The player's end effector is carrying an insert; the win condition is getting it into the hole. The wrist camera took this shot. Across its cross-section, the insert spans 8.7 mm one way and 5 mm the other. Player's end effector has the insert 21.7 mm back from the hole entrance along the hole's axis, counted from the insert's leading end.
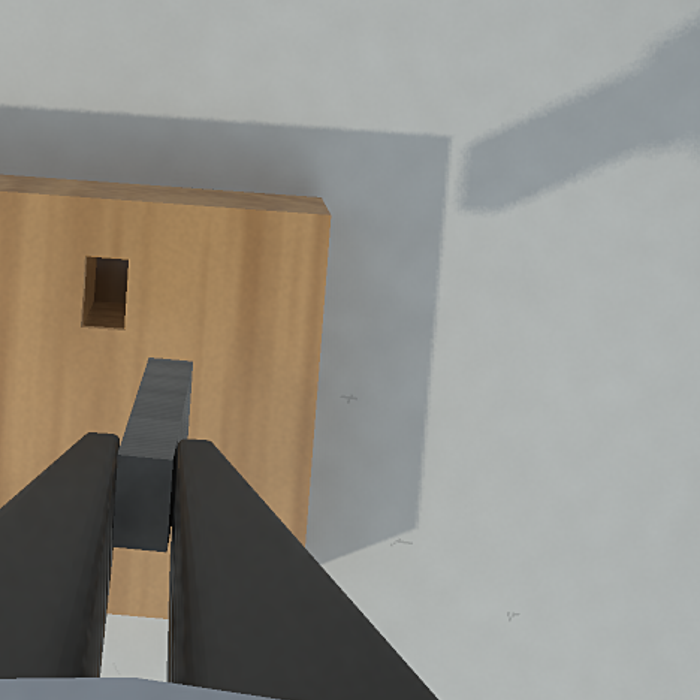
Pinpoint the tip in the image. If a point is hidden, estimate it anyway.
(168, 396)

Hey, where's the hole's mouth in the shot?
(105, 293)

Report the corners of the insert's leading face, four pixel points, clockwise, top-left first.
(148, 357), (193, 361), (188, 435), (144, 431)

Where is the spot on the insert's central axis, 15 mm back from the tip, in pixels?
(156, 446)

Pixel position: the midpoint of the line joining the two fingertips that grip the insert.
(145, 498)

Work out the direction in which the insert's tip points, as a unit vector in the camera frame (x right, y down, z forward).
[0.09, -0.12, 0.99]

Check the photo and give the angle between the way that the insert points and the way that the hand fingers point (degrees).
4.2

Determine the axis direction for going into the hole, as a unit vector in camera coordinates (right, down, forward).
[0.05, -0.09, 0.99]

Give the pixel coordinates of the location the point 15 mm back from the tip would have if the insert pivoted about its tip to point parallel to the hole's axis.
(161, 441)

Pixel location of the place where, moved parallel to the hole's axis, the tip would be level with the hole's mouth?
(176, 346)

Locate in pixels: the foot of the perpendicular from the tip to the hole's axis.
(87, 335)

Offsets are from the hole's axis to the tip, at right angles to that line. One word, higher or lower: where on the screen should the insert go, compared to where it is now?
higher

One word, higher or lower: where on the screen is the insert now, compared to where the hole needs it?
lower

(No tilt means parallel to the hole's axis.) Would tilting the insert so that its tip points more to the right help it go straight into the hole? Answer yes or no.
no

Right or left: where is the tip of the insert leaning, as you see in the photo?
right

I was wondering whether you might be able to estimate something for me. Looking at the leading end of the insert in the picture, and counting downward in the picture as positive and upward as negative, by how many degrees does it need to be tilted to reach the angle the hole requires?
+1.8°

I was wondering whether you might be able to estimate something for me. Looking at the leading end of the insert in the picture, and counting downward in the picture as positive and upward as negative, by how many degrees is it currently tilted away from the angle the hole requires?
-1.8°

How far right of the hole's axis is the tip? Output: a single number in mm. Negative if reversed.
9.2

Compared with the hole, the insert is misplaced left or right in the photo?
Right
